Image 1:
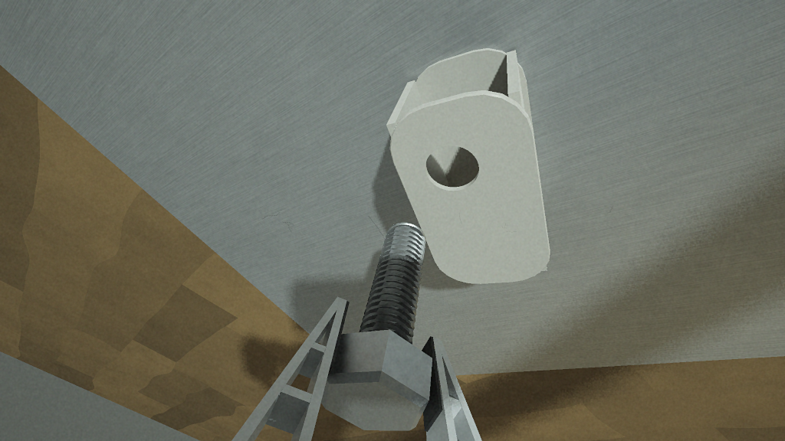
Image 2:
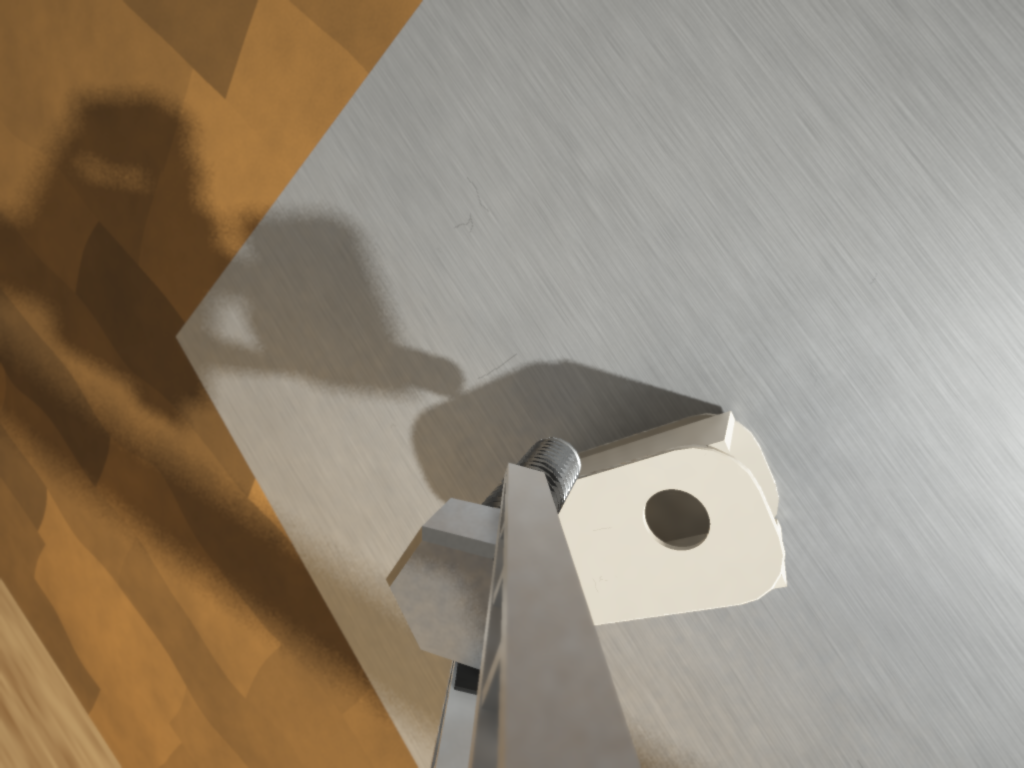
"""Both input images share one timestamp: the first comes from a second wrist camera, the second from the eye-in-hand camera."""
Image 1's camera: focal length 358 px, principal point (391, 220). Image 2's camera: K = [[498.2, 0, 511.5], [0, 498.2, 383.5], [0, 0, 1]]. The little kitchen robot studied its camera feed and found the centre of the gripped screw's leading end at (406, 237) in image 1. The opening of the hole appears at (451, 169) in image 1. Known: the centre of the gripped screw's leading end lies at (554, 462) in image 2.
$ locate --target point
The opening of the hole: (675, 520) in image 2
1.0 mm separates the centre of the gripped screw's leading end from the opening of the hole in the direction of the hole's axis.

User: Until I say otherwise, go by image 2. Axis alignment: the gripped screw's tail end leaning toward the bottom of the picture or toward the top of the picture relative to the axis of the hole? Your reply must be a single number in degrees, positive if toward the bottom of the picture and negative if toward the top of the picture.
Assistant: 2.9
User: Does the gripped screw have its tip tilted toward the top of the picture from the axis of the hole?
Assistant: yes
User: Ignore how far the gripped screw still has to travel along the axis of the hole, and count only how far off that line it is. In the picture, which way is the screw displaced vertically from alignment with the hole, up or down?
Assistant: Up
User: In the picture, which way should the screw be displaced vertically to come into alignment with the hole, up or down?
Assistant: Down
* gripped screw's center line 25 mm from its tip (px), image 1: (396, 284)
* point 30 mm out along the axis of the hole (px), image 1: (440, 233)
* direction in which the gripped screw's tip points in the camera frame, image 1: [0.16, -0.58, 0.80]
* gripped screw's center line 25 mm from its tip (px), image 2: (528, 500)
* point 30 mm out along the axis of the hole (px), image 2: (655, 577)
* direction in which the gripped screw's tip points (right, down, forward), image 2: [0.33, -0.22, 0.92]
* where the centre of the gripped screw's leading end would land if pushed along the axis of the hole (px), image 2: (555, 461)
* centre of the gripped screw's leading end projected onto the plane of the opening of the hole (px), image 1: (406, 235)
